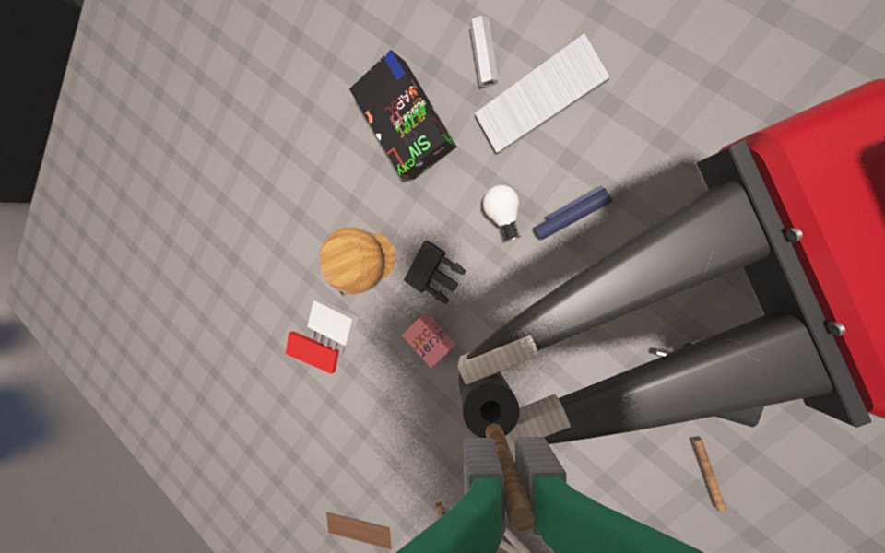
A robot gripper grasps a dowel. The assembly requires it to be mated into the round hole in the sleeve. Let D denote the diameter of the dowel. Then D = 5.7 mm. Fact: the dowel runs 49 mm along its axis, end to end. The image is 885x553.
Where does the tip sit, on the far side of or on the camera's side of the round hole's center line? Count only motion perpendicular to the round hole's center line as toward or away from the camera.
Far side
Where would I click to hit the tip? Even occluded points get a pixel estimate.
(493,431)
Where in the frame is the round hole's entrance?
(491,411)
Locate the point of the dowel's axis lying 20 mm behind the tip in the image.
(502,458)
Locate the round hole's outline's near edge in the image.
(487,401)
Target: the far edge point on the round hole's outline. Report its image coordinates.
(494,422)
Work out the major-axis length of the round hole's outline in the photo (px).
22
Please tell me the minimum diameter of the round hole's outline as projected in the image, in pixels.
22
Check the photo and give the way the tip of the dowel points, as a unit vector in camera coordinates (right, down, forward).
[0.01, 0.01, 1.00]
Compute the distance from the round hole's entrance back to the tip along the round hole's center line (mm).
9.8
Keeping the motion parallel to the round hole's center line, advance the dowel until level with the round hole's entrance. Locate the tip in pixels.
(490,421)
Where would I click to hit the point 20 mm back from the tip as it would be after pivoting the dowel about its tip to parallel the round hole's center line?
(502,458)
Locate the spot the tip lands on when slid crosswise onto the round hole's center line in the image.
(494,421)
